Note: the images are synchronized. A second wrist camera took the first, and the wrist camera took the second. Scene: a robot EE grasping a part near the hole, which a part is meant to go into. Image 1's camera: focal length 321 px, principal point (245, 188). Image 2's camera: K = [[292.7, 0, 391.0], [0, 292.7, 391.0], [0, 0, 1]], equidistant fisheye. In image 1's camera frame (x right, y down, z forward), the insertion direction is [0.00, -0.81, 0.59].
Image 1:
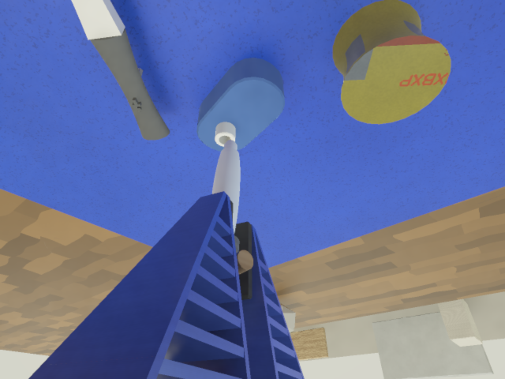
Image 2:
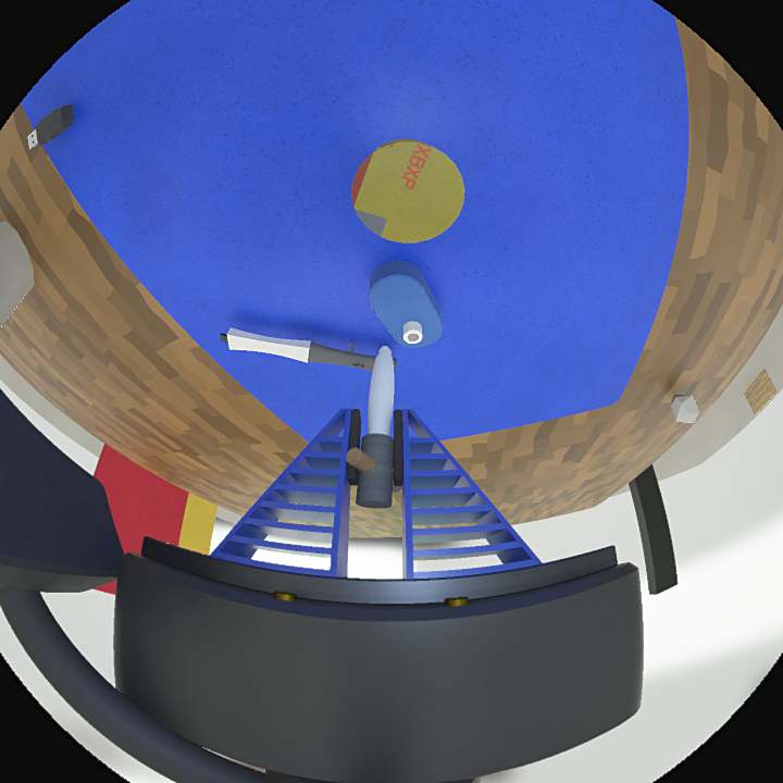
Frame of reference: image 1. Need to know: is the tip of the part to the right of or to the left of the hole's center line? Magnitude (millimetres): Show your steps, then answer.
Tip at (230, 143), hole at (225, 140)
Gap along the axis ≈ 15.4 mm
Pushed straight in, it lands at (232, 112)
Its miss has a component of 5.7 px right
Scale that way ≈ 2.59 px/mm
Offset = 5.7 / 2.59 = 2.2 mm
Answer: right, 2.2 mm

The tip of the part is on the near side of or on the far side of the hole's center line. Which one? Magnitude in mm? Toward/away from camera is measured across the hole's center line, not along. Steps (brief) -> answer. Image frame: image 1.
Image 1: tip at (230, 143), hole at (225, 140)
Image 2: tip at (385, 348), hole at (413, 337)
Let g be the gap along the axis, d the offset away from image 1's camera, and s the offset to the right in image 1
s ≈ 2.2 mm
In image 1 it looks 0.8 mm out along the axis: 0.71 g + 0.7 d - 0.01 s = 0.8
In image 2 it looks -10.6 mm across the axis (right is positive): 0.83 d + 0.56 s = -10.6
Solving: g = 15.2 mm, d = -14.3 mm
Answer: near side, 14.3 mm
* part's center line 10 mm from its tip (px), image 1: (228, 164)
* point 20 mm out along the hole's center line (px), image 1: (222, 179)
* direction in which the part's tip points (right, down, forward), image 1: [0.04, -0.79, 0.61]
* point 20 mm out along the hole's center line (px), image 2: (415, 373)
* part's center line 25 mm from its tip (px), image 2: (380, 405)
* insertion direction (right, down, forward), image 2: [0.00, -0.81, 0.59]
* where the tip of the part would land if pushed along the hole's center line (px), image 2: (385, 322)
